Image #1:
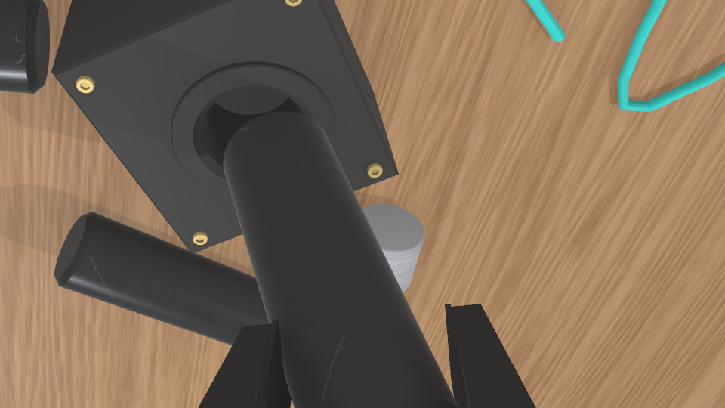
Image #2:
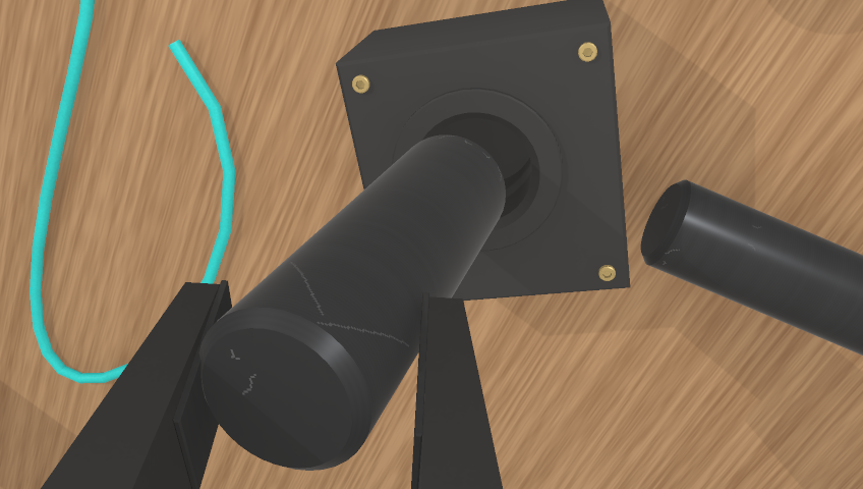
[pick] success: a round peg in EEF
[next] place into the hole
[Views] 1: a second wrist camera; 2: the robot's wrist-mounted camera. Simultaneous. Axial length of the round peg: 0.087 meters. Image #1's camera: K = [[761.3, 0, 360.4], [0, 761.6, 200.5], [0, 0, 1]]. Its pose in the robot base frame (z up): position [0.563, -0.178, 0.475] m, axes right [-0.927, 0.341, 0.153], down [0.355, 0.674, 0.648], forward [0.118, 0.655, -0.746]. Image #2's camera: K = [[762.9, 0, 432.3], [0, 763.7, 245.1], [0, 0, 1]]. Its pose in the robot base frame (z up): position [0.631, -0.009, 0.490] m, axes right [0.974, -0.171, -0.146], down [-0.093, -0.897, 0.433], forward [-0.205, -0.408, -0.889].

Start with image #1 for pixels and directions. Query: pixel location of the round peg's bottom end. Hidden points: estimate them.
(275, 152)
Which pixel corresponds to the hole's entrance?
(255, 137)
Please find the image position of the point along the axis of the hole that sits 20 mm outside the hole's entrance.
(259, 187)
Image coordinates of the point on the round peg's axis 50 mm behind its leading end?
(331, 297)
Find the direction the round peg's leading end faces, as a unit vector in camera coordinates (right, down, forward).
[-0.31, -0.62, 0.72]
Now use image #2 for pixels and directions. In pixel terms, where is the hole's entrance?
(475, 174)
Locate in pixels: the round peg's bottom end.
(452, 187)
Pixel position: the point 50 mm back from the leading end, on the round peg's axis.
(375, 280)
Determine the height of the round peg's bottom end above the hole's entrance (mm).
8 mm
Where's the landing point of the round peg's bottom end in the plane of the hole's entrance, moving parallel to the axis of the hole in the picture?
(456, 174)
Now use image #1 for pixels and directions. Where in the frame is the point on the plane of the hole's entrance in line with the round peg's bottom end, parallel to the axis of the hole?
(272, 132)
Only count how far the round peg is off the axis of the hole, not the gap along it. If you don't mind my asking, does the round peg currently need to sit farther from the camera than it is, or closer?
farther
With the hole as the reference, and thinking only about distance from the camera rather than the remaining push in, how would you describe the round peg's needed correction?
Further from the camera
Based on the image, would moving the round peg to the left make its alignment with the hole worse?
No
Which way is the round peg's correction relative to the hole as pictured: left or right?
Left
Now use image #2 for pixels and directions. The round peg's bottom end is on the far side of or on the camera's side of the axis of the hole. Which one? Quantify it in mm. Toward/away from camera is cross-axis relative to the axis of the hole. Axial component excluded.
Far side, 1 mm
